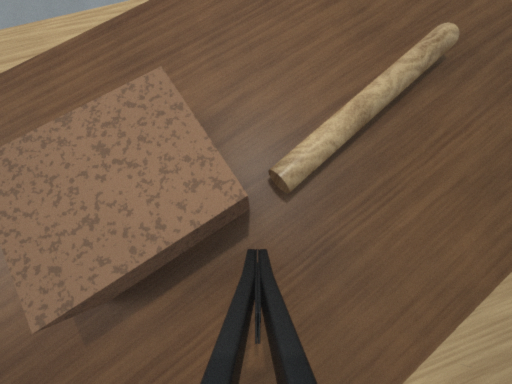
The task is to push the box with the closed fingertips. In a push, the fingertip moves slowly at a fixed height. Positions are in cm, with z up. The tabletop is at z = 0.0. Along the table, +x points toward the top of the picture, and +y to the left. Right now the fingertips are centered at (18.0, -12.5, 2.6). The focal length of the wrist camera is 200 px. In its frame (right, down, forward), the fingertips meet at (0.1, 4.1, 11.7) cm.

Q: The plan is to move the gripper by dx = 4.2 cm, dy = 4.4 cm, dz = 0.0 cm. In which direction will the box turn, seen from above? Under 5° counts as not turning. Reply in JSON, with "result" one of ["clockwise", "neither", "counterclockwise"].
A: {"result": "counterclockwise"}

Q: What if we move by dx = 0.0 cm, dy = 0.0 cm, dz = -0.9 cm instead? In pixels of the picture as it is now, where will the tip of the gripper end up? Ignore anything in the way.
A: (256, 260)

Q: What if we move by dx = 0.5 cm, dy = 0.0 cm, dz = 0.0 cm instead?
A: (257, 252)

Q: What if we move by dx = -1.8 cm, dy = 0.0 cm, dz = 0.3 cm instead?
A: (257, 296)

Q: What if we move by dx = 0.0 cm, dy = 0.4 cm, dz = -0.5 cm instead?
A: (250, 260)

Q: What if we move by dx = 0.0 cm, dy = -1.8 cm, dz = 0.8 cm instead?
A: (290, 262)
